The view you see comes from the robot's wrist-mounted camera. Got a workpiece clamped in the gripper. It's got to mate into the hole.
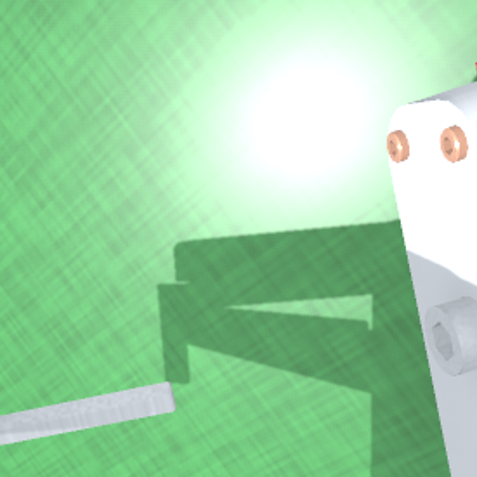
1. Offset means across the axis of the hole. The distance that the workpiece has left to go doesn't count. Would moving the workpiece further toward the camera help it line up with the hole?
Yes
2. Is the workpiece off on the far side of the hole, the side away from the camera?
Yes
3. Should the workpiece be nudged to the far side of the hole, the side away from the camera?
No
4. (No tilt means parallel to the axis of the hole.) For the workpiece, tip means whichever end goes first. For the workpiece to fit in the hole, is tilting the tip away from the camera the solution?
Yes
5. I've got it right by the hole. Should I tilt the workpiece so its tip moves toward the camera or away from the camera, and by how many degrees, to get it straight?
Tip away from the camera, 10°
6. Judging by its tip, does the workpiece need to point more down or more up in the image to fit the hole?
up
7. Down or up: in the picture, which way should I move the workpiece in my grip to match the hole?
down
